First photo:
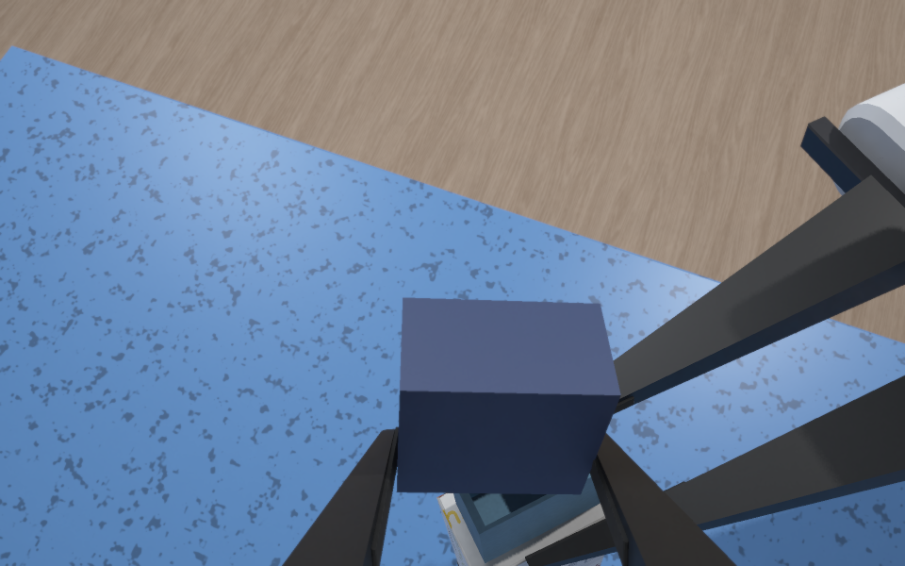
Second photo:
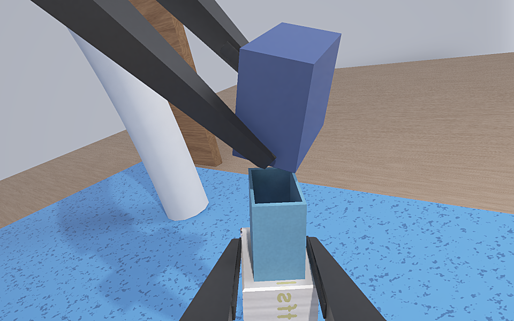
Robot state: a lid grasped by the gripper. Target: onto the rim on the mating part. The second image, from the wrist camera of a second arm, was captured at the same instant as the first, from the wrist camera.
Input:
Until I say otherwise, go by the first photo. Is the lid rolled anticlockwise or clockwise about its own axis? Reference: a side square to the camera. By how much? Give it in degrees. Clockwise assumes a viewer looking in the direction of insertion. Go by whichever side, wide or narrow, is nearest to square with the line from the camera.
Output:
anticlockwise, 13 degrees
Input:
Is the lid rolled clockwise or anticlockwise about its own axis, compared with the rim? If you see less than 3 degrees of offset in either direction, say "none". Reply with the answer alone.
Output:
clockwise
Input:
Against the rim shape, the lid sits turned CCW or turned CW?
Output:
CW
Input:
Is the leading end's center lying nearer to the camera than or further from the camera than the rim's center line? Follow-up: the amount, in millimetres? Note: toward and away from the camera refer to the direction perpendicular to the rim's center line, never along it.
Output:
nearer, 0.3 mm
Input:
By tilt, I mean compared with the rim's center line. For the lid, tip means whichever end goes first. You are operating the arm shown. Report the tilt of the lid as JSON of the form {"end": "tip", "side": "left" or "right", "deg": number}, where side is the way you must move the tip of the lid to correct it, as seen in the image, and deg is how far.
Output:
{"end": "tip", "side": "right", "deg": 9}
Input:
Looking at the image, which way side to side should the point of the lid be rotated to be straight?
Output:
Right
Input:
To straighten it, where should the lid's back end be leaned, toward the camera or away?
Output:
It should be leaned toward the camera.
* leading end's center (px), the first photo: (486, 448)
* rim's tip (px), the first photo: (527, 467)
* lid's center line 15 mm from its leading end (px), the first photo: (495, 400)
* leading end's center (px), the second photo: (281, 139)
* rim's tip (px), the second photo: (274, 184)
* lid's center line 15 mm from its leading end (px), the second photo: (288, 93)
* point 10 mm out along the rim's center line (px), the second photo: (274, 152)
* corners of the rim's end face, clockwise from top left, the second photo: (248, 168), (292, 166), (306, 204), (251, 206)
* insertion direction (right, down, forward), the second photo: [0.02, 0.94, 0.35]
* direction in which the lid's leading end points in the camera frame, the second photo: [-0.09, 0.84, 0.53]
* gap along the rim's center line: 11.5 mm
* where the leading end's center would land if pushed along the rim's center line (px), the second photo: (281, 175)
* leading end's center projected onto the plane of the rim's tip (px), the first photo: (489, 470)
